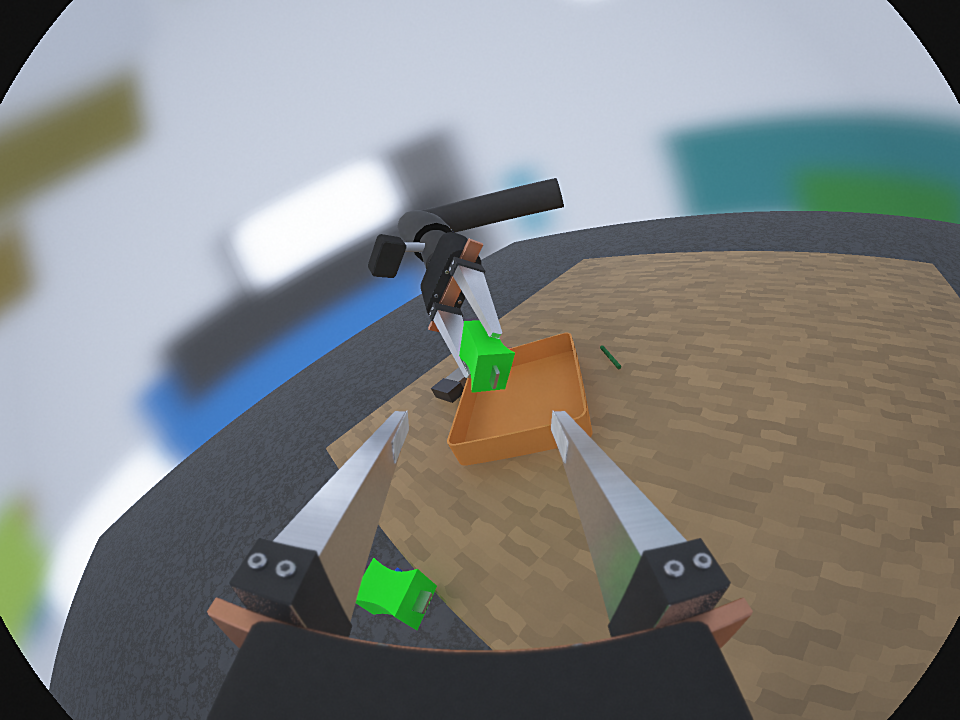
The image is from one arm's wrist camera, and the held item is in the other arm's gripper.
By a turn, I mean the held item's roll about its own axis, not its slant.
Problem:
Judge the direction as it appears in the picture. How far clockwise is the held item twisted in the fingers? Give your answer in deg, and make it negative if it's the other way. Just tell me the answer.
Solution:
-17
